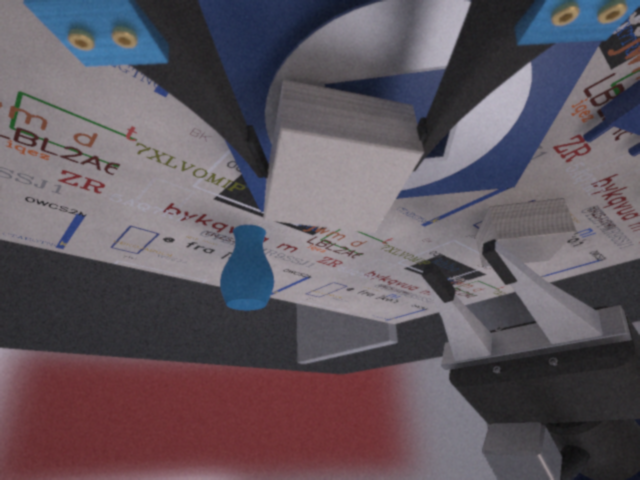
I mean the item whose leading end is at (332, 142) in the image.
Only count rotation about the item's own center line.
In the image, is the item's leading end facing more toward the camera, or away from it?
Away
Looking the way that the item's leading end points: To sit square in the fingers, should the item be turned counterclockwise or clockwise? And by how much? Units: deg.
16° counterclockwise
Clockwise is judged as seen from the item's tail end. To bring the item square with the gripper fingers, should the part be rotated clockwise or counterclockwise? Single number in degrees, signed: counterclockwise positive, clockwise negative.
16
